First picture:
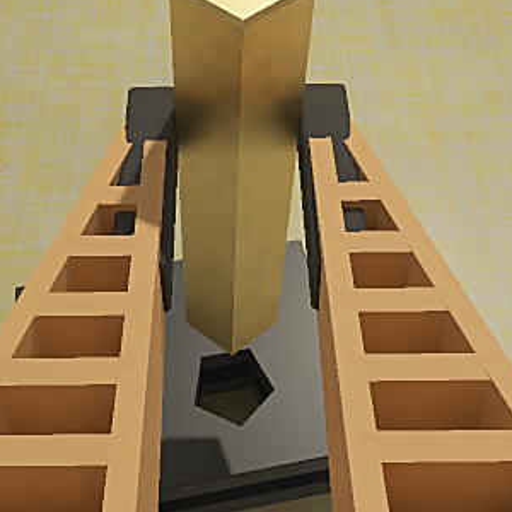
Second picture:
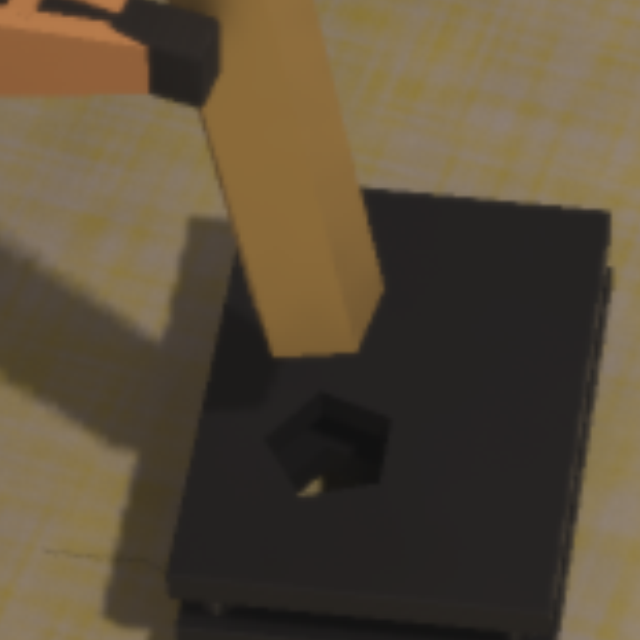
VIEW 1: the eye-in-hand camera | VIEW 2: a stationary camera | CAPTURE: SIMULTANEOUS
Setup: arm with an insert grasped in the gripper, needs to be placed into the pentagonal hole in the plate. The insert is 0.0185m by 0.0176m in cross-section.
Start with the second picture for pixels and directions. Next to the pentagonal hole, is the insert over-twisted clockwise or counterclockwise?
clockwise
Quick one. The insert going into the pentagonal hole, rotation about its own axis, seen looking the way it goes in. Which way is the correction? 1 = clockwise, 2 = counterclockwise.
2
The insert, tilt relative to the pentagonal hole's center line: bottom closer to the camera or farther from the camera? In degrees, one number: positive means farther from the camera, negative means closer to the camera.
-1
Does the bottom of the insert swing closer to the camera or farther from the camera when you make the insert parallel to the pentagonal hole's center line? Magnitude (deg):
1 deg farther
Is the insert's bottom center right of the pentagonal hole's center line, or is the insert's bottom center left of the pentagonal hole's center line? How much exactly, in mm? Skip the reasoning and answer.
0.1 mm right
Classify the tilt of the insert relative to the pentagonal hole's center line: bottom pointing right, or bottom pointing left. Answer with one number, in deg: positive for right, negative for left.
6
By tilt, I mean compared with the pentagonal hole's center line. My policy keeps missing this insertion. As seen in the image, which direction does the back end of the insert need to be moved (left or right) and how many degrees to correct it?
Right, 6 degrees
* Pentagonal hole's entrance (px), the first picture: (232, 384)
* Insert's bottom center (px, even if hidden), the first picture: (231, 310)
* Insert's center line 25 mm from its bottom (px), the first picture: (233, 251)
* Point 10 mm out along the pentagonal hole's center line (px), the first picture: (231, 363)
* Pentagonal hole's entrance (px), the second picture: (331, 445)
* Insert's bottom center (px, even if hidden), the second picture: (317, 312)
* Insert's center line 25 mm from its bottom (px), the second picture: (287, 198)
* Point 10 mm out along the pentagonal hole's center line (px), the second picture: (326, 405)
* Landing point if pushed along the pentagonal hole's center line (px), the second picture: (331, 445)
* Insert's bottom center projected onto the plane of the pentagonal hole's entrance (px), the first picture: (232, 384)
